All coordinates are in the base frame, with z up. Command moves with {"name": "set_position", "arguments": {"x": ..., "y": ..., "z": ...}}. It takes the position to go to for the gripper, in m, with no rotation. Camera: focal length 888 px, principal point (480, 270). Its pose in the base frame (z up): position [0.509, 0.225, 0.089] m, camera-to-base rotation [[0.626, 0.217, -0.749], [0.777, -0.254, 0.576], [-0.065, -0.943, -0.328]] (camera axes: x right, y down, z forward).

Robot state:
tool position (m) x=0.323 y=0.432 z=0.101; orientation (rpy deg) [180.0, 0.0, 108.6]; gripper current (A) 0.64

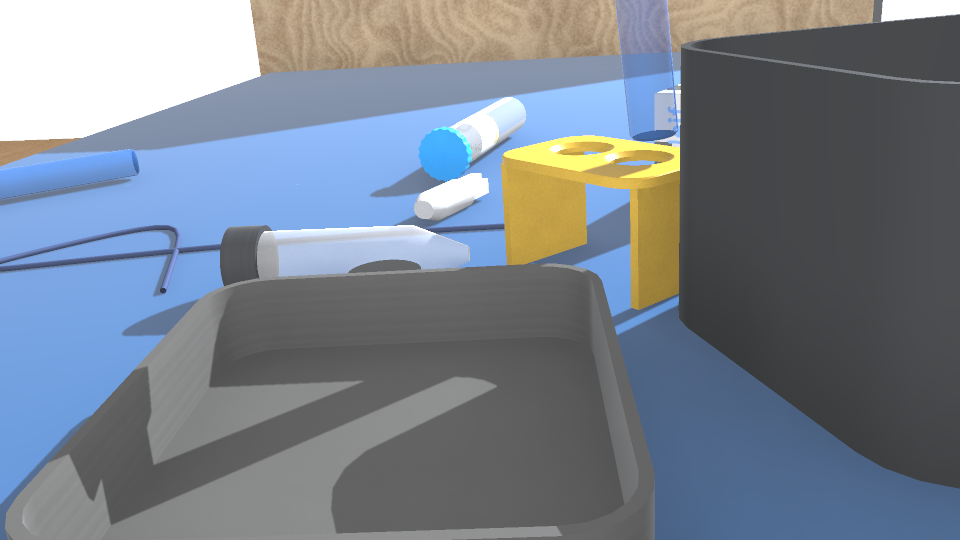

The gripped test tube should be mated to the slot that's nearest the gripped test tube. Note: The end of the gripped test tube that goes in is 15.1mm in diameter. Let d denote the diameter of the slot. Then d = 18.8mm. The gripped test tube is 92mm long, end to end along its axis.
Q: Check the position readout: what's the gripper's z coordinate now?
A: 0.101 m
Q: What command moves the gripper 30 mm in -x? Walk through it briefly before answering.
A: Now at x=0.323 y=0.432 z=0.101
Move by x=-0.030 y=0.000 z=0.000
x: 0.323 - 0.030 = 0.293
y: 0.432 + 0.000 = 0.432
z: 0.101 + 0.000 = 0.101
Final answer: {"name": "set_position", "arguments": {"x": 0.293, "y": 0.432, "z": 0.101}}
